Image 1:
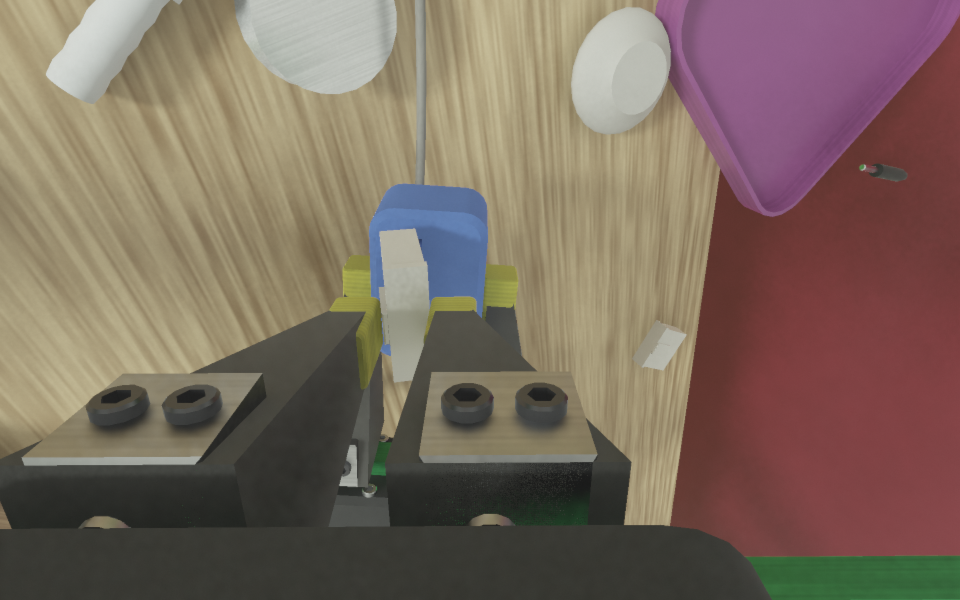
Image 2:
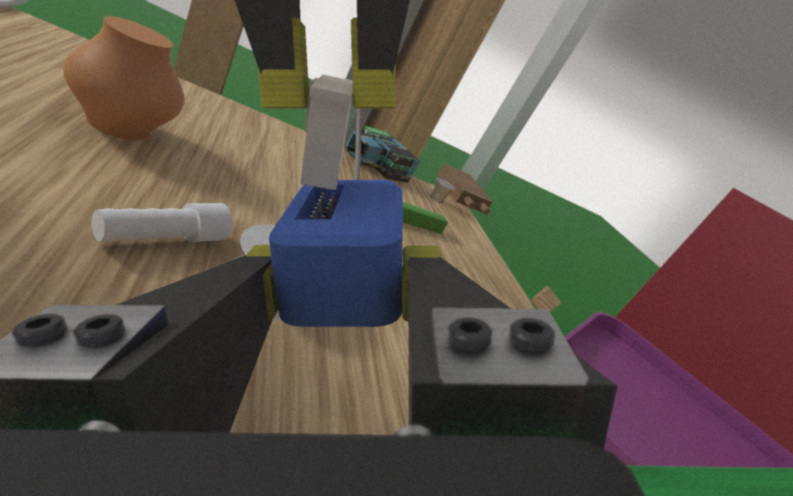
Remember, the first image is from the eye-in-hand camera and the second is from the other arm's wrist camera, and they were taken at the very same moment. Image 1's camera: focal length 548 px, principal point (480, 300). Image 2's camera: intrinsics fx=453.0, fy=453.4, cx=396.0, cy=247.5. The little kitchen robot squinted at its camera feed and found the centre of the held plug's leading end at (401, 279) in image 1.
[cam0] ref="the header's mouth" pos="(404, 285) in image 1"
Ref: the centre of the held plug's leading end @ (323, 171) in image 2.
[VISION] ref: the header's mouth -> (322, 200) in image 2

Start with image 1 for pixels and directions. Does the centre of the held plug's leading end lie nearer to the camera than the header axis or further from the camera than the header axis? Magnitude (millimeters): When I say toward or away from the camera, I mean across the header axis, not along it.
Nearer, 5 mm
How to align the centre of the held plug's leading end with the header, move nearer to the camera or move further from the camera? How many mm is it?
Further, 5 mm
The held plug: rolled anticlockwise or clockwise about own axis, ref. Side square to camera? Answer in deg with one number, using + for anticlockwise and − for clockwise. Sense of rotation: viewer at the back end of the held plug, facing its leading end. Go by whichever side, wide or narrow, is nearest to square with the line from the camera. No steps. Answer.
-5
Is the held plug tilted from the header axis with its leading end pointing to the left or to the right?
Left
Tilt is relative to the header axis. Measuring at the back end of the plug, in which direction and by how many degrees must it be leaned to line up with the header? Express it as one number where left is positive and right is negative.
+12°
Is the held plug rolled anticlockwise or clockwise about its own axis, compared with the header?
Anticlockwise
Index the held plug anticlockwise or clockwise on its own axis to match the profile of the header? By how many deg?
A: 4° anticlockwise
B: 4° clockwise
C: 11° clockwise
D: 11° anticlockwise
B
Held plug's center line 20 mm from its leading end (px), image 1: (408, 320)
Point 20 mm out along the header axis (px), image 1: (394, 324)
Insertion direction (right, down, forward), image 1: [0.00, -0.48, 0.88]
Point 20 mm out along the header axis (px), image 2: (316, 122)
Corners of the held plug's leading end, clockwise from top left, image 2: (312, 155), (341, 161), (335, 190), (300, 184)
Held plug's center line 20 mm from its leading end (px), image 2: (334, 94)
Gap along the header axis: 6 mm
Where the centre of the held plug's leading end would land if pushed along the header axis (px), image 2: (324, 194)
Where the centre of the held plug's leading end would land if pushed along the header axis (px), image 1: (404, 268)
